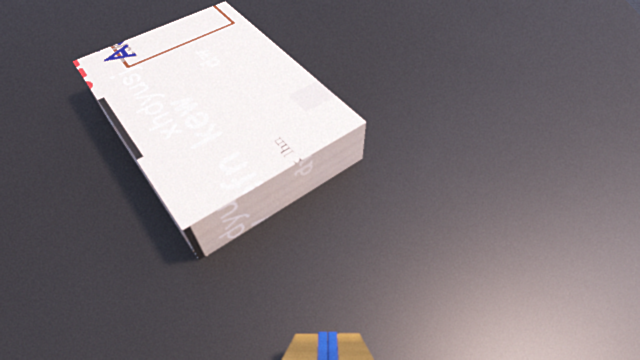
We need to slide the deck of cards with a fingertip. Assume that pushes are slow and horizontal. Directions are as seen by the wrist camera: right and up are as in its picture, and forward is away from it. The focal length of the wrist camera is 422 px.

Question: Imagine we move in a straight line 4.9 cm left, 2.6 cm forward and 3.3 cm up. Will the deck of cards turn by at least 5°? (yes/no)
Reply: yes
